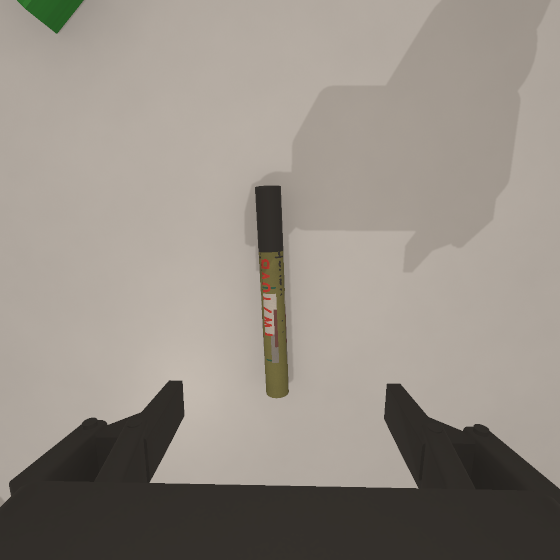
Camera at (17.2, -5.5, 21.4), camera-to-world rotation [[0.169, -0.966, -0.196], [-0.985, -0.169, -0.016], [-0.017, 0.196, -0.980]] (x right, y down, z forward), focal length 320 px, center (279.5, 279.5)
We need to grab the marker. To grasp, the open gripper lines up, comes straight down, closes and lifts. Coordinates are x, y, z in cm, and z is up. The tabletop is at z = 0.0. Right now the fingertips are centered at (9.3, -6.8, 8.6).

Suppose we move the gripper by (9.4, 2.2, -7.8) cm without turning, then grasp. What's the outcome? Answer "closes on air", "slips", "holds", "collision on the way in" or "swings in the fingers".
holds
